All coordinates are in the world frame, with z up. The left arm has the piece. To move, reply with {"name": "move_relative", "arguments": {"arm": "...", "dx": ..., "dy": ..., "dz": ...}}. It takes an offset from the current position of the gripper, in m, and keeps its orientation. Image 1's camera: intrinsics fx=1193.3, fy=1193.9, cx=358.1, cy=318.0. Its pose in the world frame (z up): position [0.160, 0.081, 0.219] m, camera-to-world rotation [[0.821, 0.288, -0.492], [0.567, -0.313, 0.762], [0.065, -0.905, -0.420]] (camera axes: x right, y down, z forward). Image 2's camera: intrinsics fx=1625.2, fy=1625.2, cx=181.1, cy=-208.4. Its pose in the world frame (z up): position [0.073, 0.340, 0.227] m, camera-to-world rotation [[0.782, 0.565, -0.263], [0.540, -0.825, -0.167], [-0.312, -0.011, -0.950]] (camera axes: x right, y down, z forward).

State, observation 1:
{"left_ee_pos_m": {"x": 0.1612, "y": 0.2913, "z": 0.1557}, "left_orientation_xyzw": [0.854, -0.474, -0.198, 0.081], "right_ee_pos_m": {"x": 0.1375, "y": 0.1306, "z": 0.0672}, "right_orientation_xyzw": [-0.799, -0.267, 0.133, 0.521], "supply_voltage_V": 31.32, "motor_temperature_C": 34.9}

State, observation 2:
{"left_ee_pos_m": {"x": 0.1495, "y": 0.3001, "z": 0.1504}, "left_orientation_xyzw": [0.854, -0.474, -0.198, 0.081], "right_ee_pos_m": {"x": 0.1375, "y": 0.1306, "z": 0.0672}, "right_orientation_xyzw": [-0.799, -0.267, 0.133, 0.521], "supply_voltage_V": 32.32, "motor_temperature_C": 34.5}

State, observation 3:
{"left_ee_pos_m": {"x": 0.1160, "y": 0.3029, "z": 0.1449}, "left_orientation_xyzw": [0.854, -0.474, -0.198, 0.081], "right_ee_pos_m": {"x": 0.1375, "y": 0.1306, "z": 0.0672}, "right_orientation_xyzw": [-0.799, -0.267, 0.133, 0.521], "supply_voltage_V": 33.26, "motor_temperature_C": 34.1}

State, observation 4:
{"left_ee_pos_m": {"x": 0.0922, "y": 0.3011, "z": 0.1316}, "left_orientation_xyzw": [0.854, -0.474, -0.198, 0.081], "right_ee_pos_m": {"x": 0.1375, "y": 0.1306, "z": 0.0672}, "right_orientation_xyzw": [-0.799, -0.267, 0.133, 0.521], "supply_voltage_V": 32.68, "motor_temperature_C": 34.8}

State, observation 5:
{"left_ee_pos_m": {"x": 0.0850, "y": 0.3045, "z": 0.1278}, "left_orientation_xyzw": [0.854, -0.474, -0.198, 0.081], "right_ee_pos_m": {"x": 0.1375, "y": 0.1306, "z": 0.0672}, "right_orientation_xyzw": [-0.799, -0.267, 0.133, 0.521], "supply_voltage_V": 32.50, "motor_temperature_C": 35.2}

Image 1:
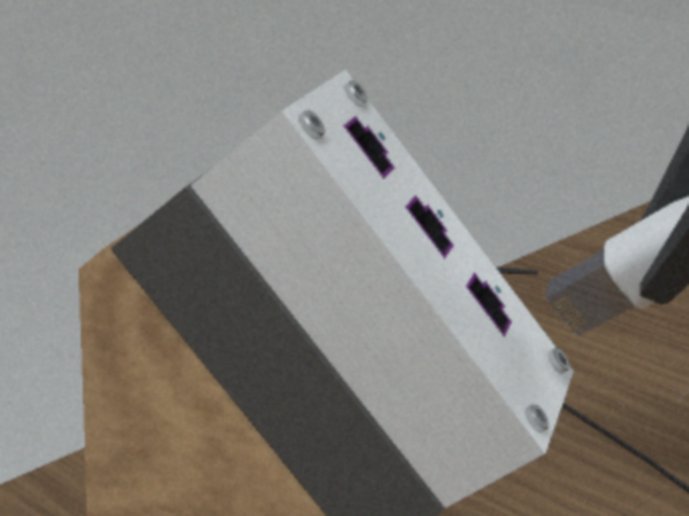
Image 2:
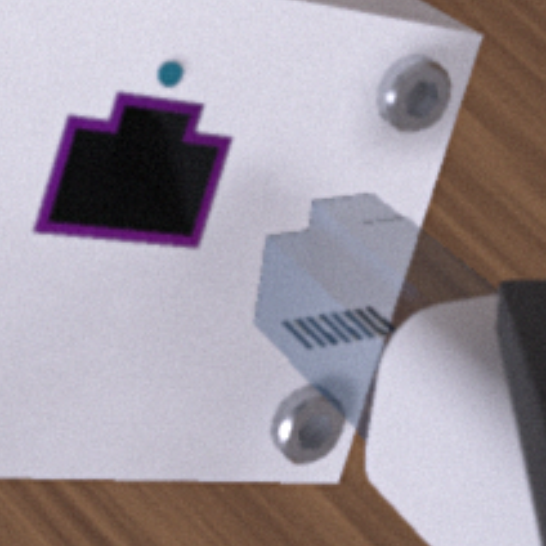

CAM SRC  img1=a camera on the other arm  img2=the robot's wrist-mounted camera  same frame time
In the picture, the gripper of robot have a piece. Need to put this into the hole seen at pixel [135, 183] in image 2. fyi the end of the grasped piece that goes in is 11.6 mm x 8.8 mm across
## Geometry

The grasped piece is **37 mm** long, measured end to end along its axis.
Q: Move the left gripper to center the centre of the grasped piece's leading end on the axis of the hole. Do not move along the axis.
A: {"name": "move_relative", "arguments": {"arm": "left", "dx": -0.0062, "dy": -0.0023, "dz": 0.0069}}
